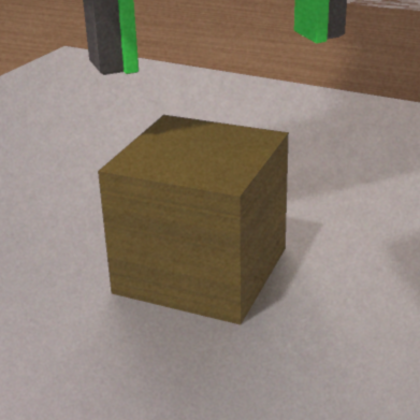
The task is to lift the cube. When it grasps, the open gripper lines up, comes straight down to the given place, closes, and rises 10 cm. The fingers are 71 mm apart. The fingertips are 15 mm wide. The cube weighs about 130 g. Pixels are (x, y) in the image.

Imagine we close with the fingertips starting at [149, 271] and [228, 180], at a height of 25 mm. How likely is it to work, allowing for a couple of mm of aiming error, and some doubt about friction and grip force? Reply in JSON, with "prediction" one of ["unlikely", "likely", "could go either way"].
{"prediction": "likely"}
